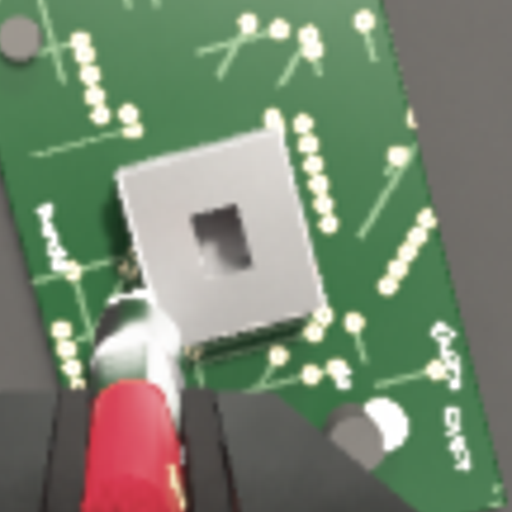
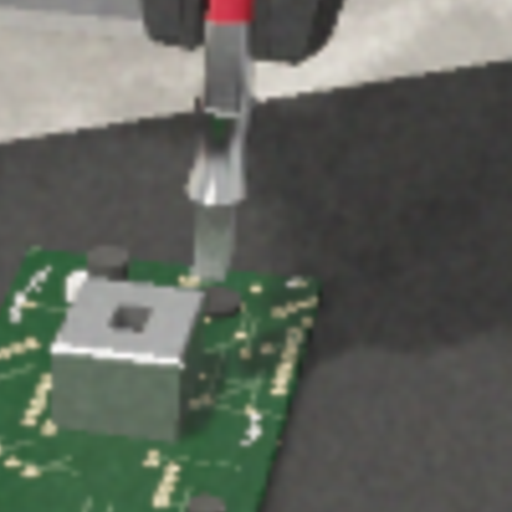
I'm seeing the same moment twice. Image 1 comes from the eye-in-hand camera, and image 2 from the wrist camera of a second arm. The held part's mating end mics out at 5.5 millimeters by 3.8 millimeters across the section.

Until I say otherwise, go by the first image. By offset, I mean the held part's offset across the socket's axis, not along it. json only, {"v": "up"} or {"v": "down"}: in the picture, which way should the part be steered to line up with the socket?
{"v": "up"}
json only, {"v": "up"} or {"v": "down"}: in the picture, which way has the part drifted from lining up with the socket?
{"v": "down"}
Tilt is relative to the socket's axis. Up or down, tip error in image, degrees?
Up 7°
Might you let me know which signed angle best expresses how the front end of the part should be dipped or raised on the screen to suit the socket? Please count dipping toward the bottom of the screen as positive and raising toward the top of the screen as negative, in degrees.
+7°
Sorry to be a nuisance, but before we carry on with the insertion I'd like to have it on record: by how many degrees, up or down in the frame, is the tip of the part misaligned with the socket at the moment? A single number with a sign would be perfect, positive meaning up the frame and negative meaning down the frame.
+7°
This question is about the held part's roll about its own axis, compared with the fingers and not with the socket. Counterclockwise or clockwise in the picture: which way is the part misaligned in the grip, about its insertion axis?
counterclockwise
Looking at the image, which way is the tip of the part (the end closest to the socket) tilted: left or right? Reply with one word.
left
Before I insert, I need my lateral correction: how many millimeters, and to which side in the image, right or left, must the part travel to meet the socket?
7.4 mm, right
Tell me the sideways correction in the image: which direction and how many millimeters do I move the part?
Right, 7.4 mm
